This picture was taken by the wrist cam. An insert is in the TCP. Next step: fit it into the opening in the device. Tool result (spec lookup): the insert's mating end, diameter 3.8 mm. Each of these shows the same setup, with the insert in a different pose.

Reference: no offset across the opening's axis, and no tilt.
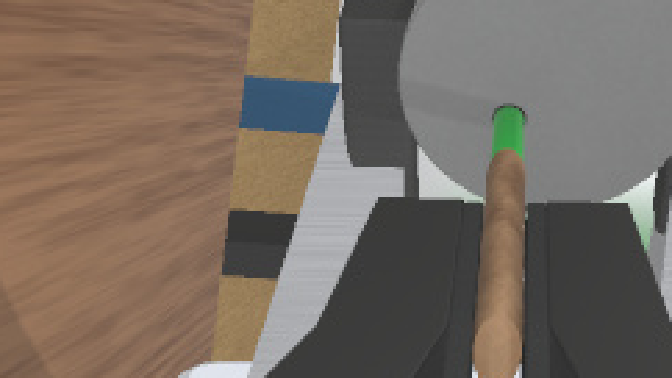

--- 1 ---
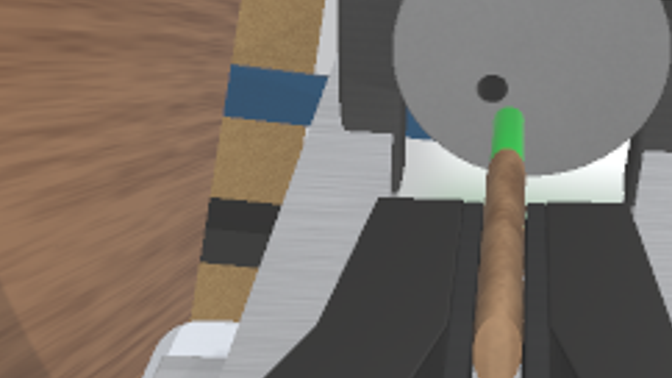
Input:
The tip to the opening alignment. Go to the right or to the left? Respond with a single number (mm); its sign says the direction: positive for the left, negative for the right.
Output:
+2.4
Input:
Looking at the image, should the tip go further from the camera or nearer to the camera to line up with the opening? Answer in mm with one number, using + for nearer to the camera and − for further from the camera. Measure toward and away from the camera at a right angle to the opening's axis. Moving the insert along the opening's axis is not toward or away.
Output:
-1.4
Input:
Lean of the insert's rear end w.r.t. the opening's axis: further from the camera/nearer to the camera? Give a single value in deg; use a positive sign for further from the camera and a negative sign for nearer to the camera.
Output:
0.0
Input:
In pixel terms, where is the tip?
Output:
[508, 119]
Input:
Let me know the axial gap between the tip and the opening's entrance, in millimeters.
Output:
11.5

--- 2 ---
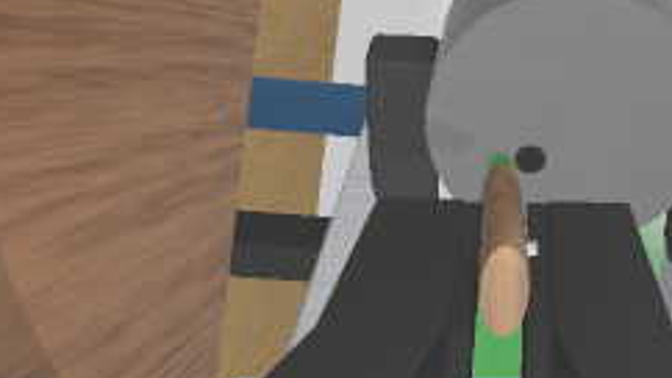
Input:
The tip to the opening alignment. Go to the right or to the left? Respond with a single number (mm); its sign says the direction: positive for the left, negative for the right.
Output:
-3.7
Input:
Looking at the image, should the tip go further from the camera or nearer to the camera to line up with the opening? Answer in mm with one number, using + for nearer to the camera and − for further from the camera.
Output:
-0.8
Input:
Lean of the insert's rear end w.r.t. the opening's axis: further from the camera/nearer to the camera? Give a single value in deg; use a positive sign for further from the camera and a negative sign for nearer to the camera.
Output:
-16.5
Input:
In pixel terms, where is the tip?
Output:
[500, 167]
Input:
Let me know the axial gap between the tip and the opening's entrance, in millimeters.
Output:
3.3

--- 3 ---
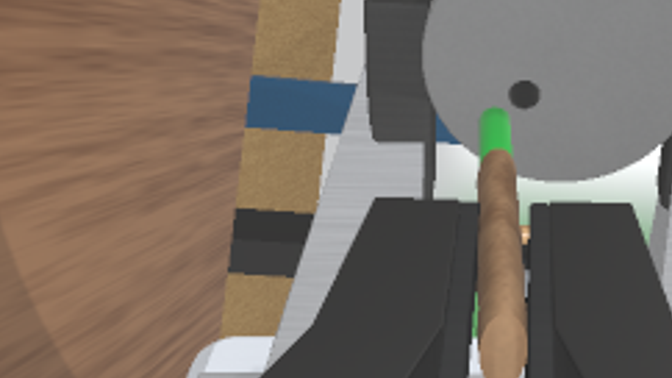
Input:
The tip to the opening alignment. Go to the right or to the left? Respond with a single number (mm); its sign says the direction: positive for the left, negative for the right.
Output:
-3.7
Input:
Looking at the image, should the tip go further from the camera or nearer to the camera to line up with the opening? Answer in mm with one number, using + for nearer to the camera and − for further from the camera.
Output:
-0.7
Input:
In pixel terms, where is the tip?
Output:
[494, 120]
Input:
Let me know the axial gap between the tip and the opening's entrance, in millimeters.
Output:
8.8

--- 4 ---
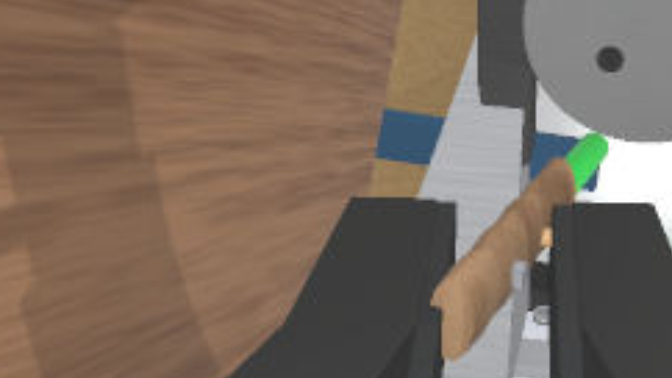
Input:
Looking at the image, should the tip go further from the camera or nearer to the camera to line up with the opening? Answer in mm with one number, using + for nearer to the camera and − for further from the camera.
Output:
+1.7
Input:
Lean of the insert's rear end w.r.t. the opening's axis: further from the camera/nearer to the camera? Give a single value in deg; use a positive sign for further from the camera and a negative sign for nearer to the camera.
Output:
-2.7
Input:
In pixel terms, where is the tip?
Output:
[594, 146]
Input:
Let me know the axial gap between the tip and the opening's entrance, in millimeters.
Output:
26.1

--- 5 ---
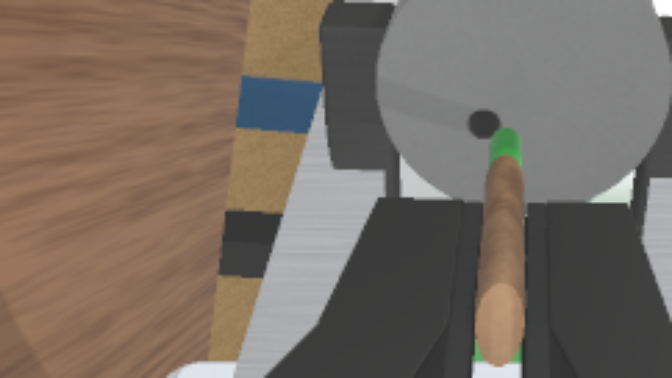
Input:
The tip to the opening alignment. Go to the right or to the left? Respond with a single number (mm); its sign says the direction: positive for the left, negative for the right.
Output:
+2.9
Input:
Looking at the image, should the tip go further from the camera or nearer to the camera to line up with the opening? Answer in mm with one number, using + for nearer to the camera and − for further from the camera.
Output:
+0.6
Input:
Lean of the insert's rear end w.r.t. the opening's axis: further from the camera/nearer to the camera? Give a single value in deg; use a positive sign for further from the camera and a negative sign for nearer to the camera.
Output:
-7.7
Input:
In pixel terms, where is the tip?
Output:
[506, 141]
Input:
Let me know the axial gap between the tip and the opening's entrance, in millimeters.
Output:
3.1

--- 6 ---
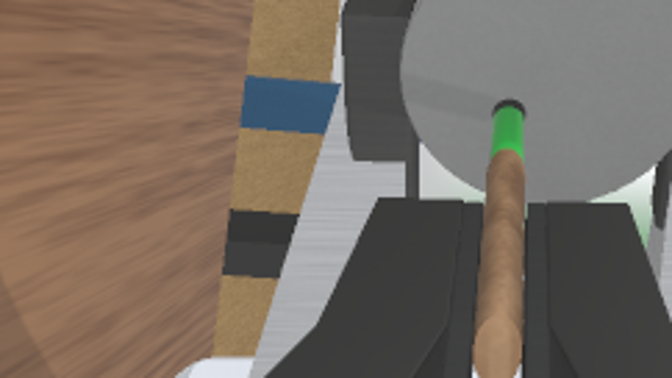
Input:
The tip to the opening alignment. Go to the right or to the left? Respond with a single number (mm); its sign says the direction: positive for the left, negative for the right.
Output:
0.0
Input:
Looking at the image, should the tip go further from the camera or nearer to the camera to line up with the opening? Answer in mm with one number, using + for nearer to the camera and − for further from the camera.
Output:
-0.1
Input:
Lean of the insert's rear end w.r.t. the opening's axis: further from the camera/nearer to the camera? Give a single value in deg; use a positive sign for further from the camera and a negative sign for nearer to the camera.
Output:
0.0
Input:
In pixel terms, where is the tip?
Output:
[508, 119]
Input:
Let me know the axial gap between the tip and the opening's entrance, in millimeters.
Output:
1.7

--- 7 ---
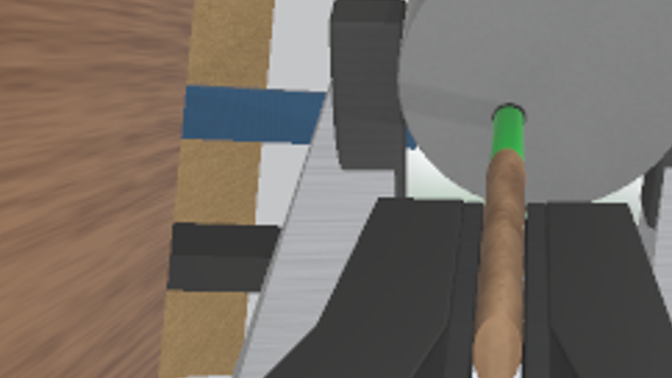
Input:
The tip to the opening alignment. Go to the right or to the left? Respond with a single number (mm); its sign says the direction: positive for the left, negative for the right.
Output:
0.0
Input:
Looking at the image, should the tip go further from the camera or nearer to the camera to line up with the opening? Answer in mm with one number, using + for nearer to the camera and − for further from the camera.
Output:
0.0
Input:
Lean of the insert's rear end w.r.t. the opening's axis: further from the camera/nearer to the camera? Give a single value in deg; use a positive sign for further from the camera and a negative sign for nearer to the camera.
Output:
-0.4
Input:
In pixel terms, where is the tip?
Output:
[508, 119]
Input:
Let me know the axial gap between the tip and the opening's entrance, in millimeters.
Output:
0.3
